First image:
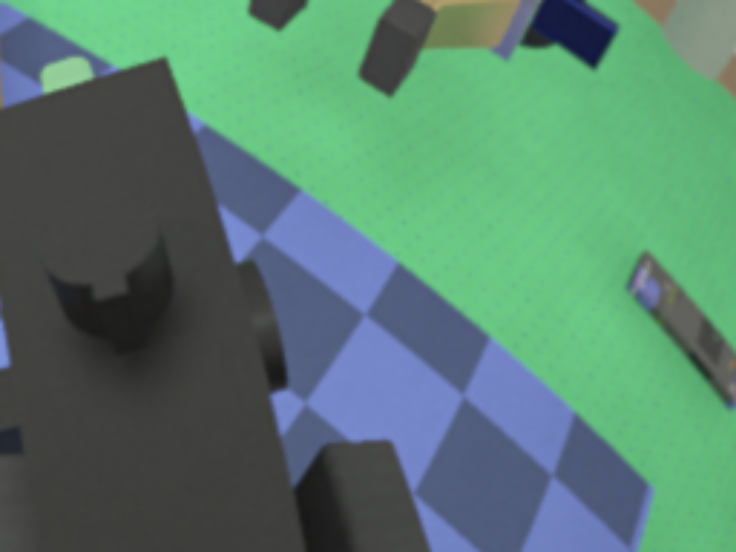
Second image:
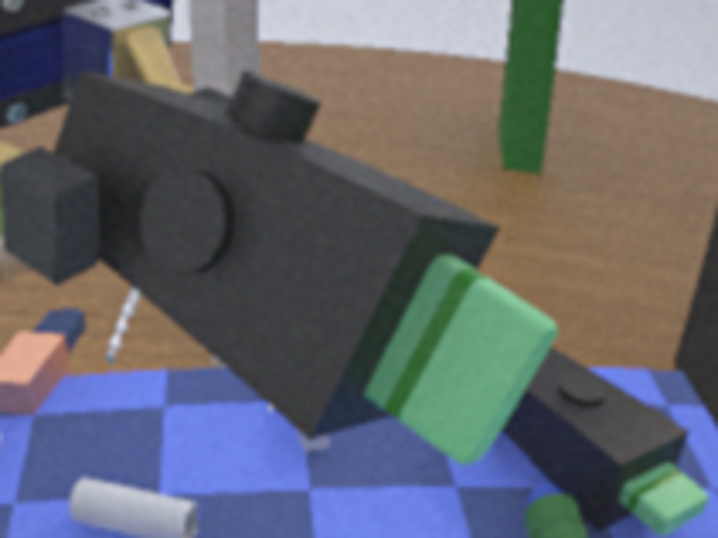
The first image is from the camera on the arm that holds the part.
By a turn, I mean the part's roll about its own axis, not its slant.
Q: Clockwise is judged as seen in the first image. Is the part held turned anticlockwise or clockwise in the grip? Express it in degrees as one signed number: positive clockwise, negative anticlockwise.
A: -23
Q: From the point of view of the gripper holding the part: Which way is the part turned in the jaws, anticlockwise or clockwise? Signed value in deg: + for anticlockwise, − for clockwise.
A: 23
